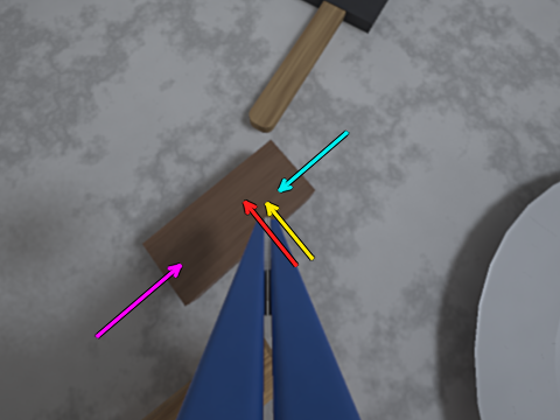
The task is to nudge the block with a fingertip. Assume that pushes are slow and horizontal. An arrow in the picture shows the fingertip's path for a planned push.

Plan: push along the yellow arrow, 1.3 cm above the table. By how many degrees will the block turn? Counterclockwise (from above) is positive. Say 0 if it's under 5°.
21
